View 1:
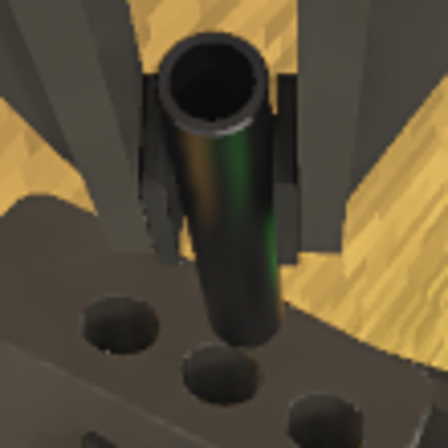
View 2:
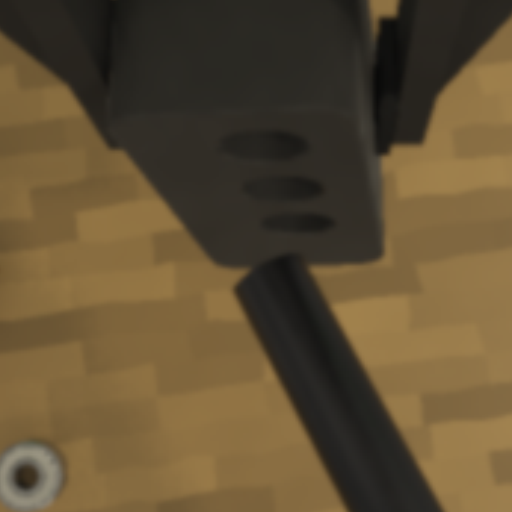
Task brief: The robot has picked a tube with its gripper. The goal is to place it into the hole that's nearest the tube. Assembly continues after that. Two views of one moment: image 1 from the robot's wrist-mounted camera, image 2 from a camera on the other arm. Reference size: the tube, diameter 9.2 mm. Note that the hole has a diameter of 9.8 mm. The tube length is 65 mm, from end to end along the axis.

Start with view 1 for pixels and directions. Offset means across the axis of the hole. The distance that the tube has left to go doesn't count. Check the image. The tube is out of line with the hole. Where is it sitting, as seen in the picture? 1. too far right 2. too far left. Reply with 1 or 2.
1
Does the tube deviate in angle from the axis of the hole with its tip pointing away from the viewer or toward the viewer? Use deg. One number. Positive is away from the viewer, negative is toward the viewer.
+27
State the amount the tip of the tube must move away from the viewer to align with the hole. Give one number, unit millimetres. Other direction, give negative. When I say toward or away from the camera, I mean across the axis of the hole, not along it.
-1.2
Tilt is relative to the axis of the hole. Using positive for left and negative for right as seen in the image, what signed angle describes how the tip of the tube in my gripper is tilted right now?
-6°
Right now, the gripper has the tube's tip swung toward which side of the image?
Right
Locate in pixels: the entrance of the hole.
(221, 373)
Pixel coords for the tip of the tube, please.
(245, 311)
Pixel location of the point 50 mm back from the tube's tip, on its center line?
(222, 152)
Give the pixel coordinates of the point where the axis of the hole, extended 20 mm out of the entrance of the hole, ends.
(244, 263)
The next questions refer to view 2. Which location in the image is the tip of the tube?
(268, 275)
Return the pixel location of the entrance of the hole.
(282, 190)
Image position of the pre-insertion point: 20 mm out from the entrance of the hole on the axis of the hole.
(282, 355)
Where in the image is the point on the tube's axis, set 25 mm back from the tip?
(372, 468)
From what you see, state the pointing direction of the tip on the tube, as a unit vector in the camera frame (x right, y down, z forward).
[-0.46, -0.80, 0.39]
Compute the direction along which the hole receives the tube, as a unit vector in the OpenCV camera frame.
[-0.01, -0.94, 0.34]
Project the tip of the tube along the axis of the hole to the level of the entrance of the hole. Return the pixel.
(268, 188)
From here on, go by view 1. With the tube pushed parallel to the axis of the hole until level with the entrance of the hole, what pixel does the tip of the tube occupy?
(233, 368)
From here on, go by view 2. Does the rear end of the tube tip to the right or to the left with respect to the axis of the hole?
Right
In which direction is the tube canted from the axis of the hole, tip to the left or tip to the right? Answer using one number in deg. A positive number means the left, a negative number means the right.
+27
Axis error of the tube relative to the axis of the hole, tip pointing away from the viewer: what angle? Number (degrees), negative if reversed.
+7
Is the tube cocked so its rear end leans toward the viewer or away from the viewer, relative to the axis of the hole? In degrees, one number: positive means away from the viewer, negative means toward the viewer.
-7
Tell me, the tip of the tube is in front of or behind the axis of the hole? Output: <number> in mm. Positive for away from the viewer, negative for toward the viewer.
-0.6
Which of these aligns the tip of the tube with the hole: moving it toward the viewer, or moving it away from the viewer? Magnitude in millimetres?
Away, 0.6 mm
